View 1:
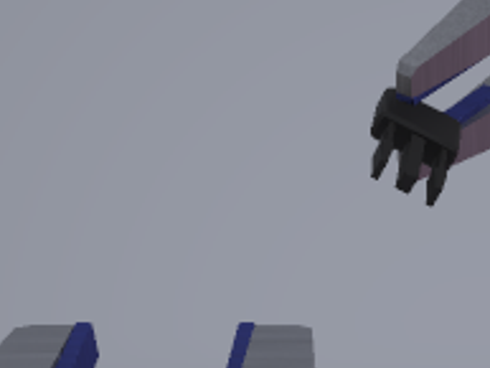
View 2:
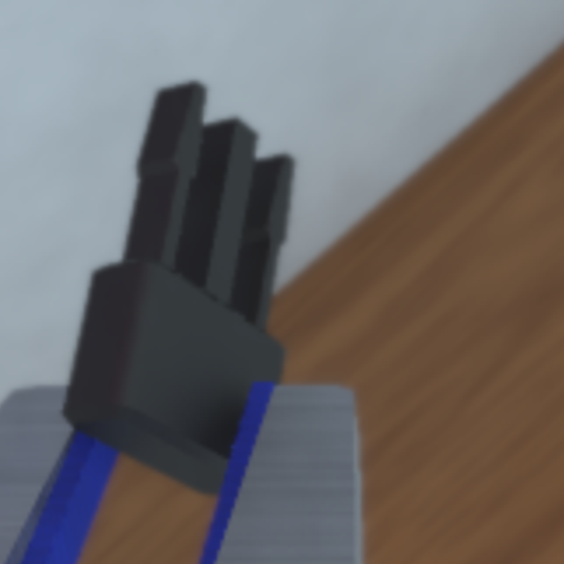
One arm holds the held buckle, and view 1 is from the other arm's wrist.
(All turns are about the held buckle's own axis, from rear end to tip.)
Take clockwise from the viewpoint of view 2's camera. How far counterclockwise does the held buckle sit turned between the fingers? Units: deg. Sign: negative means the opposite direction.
27
